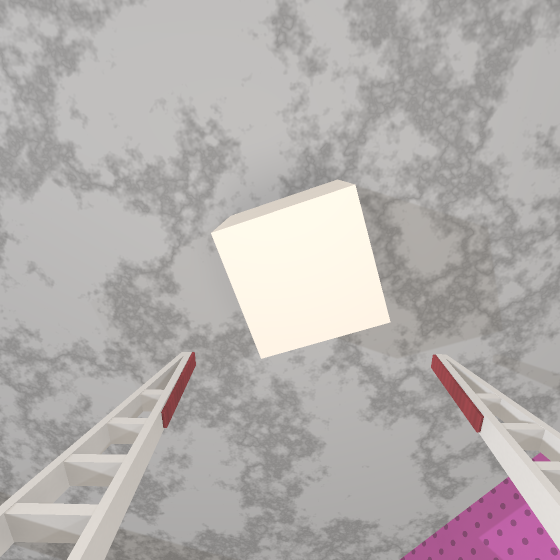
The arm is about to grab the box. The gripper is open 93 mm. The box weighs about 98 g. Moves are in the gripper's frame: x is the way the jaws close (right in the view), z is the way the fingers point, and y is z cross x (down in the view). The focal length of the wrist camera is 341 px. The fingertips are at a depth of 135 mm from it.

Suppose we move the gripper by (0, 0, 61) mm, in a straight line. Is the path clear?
Yes

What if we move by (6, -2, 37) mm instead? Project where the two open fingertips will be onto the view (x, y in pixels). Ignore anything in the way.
(226, 315) and (414, 316)

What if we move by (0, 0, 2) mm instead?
(196, 355) and (429, 358)
